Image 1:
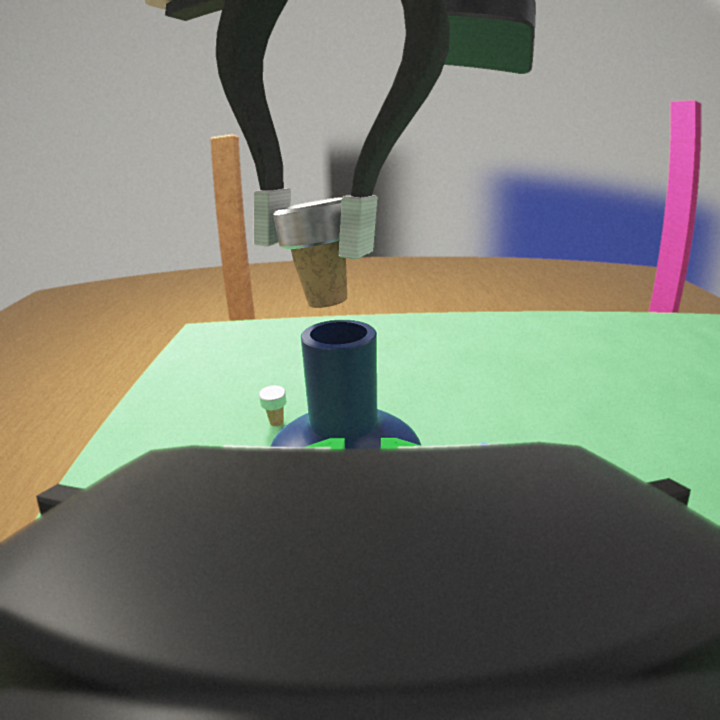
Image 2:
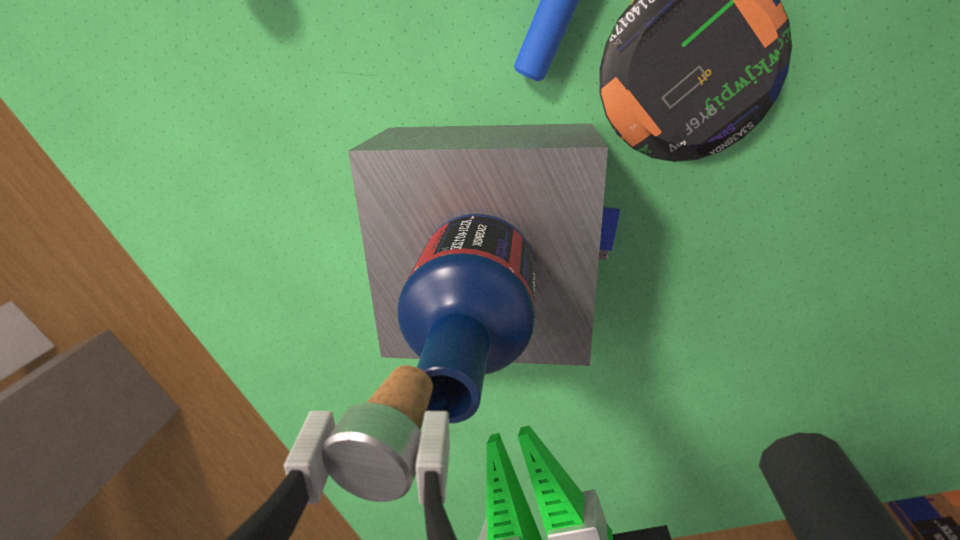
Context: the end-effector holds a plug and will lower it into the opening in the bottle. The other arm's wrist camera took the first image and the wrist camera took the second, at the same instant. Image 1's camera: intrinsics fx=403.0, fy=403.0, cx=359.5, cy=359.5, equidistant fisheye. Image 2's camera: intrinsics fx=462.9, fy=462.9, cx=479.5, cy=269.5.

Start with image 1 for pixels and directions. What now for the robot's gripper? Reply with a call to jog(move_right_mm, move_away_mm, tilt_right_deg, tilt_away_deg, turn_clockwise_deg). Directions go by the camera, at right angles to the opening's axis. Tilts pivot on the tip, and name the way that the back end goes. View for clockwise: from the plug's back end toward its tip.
jog(2.8, -12.6, 7, -1, 0)
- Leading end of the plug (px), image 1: (327, 301)
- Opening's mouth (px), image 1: (338, 332)
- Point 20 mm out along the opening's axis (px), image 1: (335, 266)
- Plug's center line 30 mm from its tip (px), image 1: (311, 208)
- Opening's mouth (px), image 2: (444, 397)
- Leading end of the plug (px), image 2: (411, 382)
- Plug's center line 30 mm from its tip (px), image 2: (366, 466)
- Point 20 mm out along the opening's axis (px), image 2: (431, 447)
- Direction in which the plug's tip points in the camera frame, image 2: [0.23, -0.46, 0.86]
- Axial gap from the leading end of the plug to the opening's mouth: 6 mm
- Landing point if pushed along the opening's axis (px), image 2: (416, 369)
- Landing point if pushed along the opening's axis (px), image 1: (328, 318)
